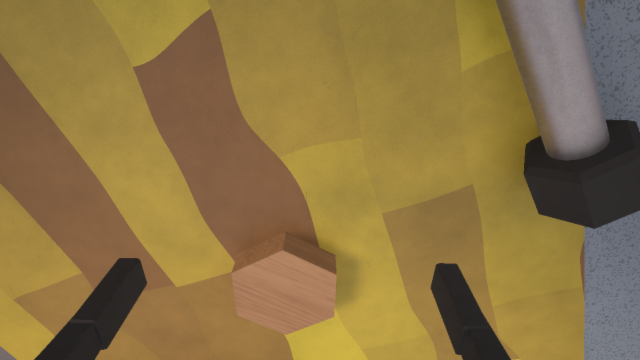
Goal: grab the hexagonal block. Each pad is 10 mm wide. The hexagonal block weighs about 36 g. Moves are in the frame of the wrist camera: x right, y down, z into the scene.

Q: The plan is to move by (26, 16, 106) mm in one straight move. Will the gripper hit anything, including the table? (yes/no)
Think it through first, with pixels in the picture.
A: Path of the gripper's tip: (288, 273) to (341, 253)
Height above the table: 75 mm to -11 mm
After 81 mm, a finger hits the hexagonal block at (242, 269).
Answer: yes
